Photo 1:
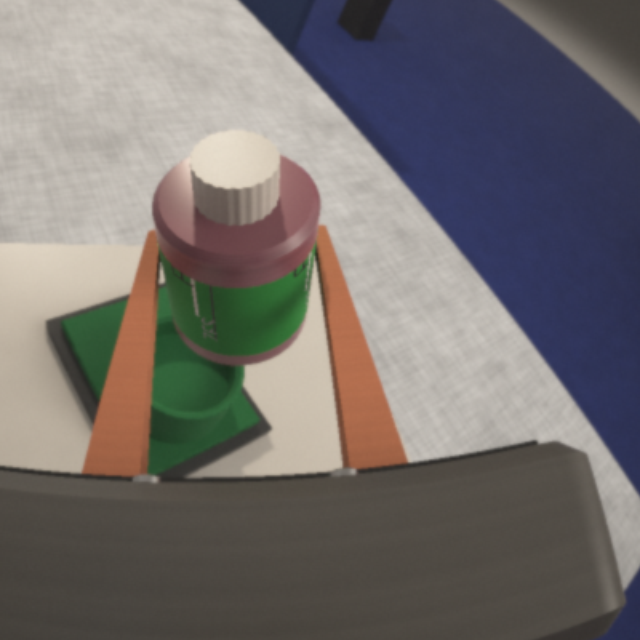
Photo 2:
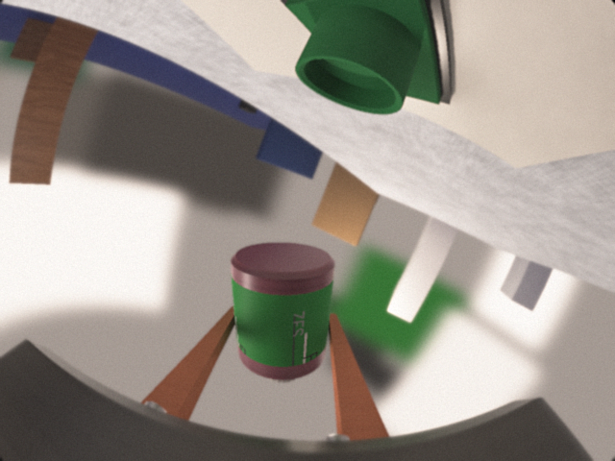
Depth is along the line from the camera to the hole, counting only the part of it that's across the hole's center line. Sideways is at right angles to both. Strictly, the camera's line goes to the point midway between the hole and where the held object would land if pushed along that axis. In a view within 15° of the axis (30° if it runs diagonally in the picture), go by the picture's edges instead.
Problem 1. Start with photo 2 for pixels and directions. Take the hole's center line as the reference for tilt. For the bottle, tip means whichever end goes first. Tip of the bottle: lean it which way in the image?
Right
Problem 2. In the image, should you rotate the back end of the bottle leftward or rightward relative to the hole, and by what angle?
Leftward, 18°
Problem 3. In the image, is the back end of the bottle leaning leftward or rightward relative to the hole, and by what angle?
Rightward, 18°
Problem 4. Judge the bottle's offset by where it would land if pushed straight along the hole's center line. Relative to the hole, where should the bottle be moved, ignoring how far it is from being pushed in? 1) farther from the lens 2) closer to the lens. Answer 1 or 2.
1
